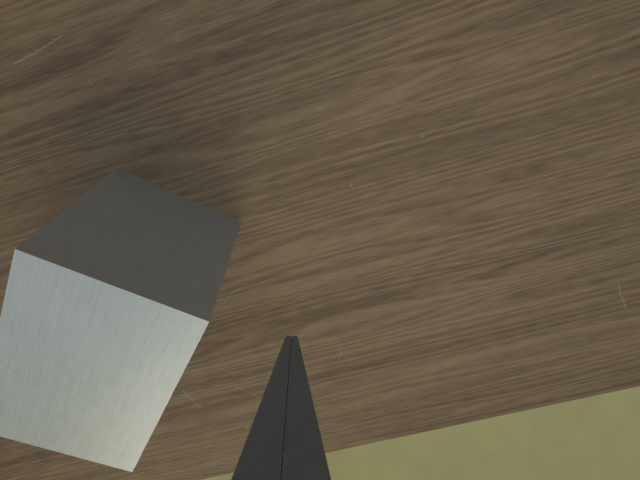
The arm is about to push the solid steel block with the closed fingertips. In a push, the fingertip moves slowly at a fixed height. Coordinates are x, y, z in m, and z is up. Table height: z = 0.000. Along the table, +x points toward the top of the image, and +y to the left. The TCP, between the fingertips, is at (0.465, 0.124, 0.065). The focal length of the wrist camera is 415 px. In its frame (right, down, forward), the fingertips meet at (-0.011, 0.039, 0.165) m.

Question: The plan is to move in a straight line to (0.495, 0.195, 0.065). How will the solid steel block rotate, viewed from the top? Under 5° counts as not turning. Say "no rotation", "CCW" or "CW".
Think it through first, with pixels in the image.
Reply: The push goes from (291, 339) to (91, 277).
In the image, it goes mostly left.
The center of mass is at (124, 314). Projected to the push's height, it's at (98, 356).
The push's line passes above the center of mass.
Pushing left, above the center of mass, turns it counterclockwise.
Answer: CCW

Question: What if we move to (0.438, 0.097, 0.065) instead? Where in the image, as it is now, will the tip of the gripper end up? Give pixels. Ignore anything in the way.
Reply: (355, 386)

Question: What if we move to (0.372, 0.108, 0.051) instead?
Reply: (328, 453)

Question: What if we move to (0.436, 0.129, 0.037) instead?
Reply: (284, 344)

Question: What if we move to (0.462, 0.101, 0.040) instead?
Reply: (344, 304)
